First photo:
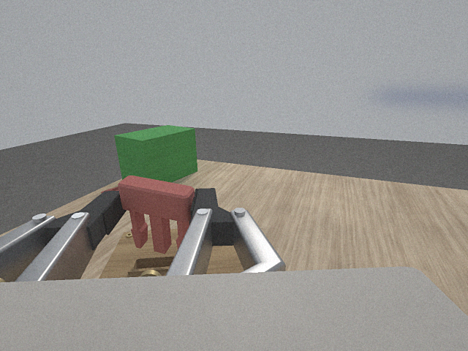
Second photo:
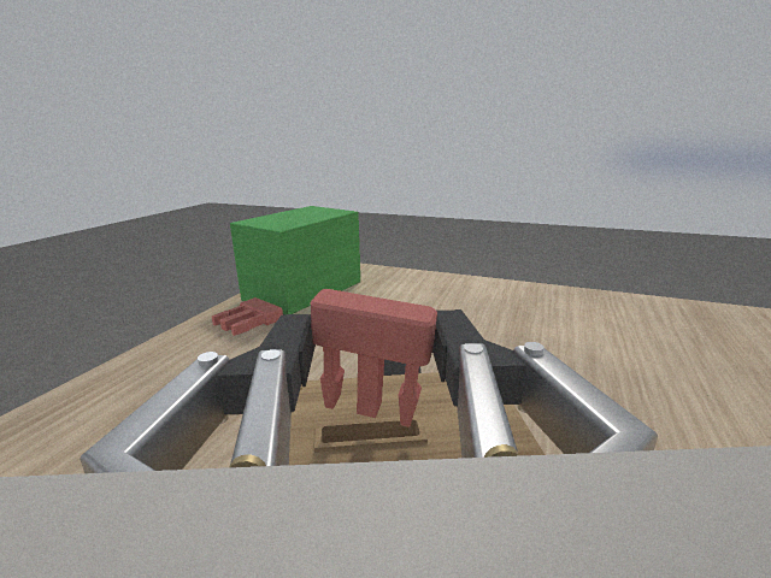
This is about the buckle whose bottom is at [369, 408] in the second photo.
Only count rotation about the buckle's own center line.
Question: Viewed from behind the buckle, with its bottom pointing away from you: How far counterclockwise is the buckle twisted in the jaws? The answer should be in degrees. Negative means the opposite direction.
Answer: -17.0
